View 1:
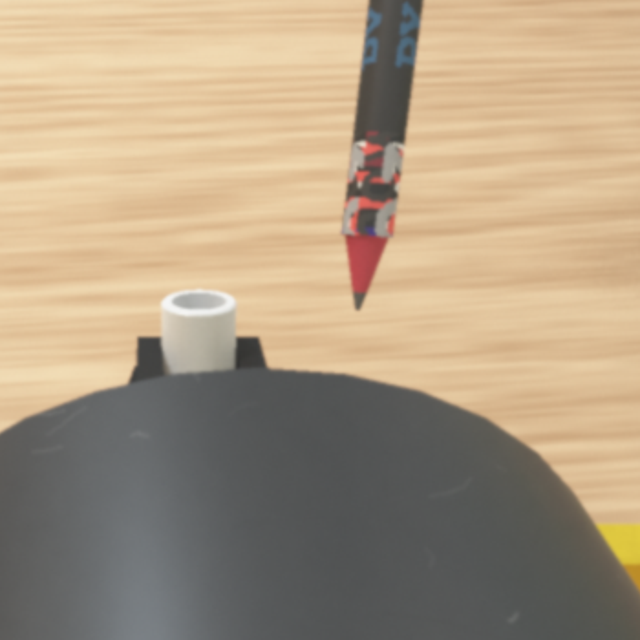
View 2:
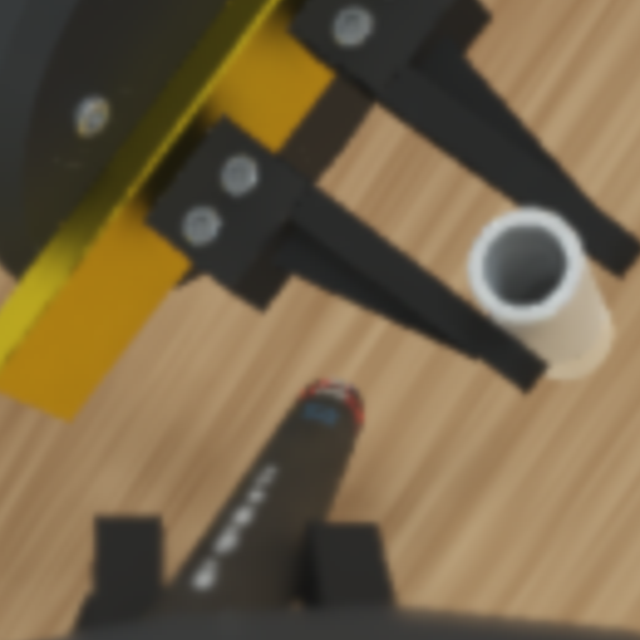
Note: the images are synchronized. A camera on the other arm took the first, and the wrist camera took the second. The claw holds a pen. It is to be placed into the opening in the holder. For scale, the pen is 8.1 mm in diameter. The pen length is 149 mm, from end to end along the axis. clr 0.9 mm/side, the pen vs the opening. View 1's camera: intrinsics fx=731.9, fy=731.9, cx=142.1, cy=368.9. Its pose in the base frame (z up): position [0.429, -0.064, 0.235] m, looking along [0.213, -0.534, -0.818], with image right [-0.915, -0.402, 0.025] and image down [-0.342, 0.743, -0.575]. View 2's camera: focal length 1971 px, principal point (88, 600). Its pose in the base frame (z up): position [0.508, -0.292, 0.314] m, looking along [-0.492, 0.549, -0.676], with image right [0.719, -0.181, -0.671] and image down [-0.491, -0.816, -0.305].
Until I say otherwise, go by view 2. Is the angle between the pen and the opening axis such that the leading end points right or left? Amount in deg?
7.1 deg left
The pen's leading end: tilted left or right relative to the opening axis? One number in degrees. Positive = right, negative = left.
-7.1
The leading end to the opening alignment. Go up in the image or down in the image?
Up
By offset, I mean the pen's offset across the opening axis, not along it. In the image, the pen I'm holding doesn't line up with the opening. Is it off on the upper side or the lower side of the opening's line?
lower
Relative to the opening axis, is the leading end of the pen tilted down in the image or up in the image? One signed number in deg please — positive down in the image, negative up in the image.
-13.4
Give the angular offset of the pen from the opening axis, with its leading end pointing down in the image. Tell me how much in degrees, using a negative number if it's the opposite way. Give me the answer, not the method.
-13.4
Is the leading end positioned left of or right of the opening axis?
Left
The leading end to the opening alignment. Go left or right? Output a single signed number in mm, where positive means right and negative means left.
22
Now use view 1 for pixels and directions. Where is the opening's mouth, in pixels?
(199, 301)
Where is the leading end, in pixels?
(357, 310)
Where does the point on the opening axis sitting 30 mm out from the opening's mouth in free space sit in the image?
(200, 119)
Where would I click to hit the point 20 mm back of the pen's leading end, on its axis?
(373, 185)
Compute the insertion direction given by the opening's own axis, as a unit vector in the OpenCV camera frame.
[0.02, 0.91, 0.40]
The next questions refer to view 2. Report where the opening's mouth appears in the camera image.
(524, 265)
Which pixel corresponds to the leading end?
(336, 400)
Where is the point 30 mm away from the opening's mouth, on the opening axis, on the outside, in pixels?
(494, 213)
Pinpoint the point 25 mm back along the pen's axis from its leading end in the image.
(321, 428)
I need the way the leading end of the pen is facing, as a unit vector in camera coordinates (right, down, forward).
[0.18, -0.22, 0.96]
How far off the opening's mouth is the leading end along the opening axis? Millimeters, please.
0 mm
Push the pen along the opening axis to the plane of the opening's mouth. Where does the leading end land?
(336, 400)
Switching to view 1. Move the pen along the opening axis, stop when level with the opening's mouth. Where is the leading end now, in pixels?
(357, 311)
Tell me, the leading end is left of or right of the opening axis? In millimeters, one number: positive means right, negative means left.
26
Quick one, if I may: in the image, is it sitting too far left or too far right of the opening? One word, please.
right
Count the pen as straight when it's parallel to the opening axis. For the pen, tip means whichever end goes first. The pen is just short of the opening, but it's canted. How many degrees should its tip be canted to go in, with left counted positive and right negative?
-3.0°
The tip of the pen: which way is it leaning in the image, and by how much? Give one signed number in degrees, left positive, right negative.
3.0°
